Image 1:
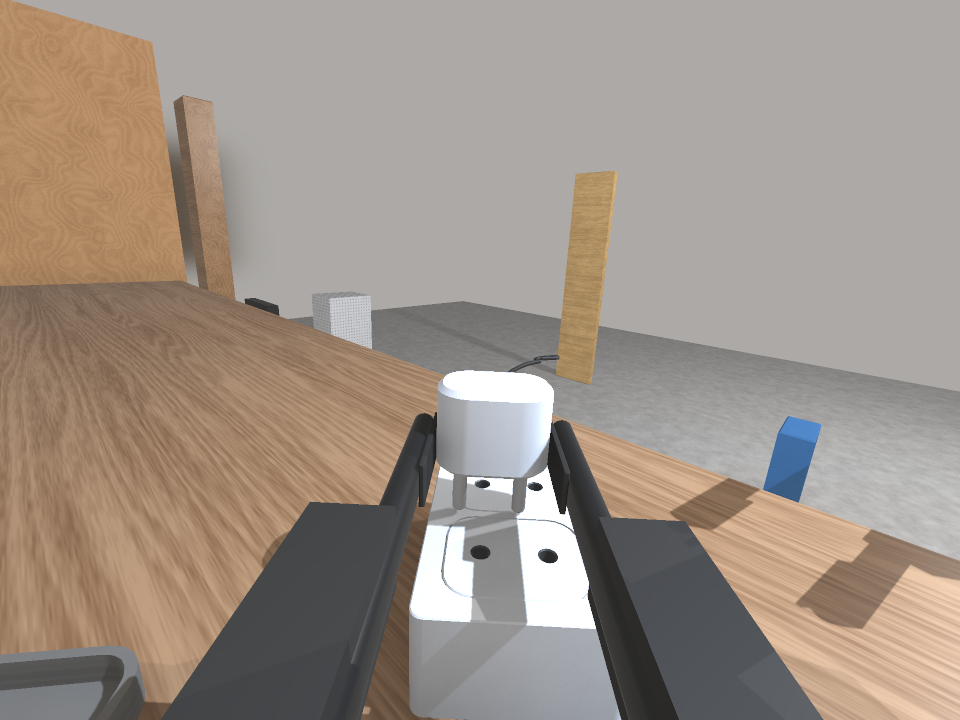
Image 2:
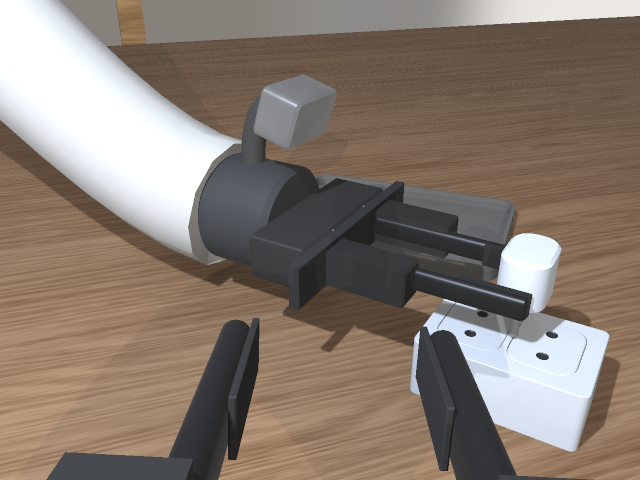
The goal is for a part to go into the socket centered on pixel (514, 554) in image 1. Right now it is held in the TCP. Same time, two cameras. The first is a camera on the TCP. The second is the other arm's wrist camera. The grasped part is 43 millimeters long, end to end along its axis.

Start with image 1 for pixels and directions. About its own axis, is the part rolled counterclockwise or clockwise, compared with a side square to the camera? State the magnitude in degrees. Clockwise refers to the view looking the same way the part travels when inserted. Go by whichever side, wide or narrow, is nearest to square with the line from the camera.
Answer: Counterclockwise, 2°

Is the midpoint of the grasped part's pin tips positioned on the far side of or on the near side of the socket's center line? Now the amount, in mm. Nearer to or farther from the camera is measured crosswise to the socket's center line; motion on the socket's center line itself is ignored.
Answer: Far side, 18.0 mm

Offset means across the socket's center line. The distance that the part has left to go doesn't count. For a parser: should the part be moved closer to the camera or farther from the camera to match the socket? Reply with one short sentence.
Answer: It should be moved closer to the camera.

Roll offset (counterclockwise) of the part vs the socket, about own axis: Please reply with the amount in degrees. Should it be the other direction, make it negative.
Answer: 0
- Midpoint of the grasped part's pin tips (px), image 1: (488, 508)
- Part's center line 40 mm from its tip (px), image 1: (495, 392)
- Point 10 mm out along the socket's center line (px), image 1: (516, 523)
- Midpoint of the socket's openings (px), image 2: (476, 323)
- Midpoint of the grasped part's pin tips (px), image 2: (518, 325)
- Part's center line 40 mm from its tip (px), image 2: (531, 254)
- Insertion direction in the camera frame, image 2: [0.00, 0.88, 0.47]
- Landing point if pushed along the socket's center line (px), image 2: (518, 327)
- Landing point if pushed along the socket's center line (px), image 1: (488, 511)
